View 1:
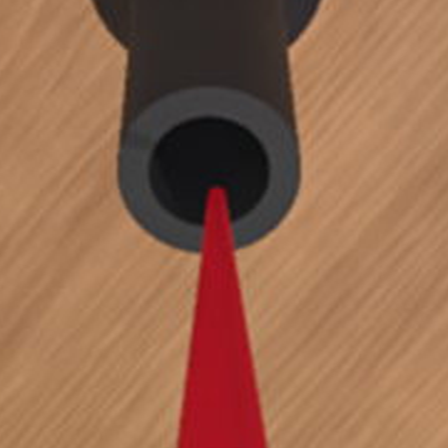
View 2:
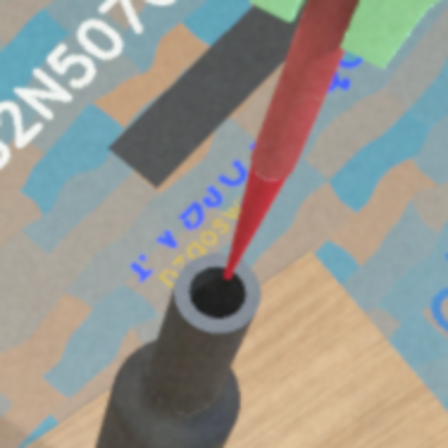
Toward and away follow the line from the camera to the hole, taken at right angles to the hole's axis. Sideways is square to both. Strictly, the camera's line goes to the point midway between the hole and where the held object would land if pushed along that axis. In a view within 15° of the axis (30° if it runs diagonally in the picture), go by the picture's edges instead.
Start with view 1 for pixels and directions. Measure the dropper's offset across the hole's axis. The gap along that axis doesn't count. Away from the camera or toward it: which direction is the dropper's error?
Toward the camera.
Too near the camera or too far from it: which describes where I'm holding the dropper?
Too near the camera.
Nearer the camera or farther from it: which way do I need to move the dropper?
Farther from it.
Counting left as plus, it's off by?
-0.7 mm
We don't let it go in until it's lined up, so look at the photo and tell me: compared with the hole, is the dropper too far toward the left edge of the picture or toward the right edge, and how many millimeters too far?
Toward the right edge, 0.7 mm
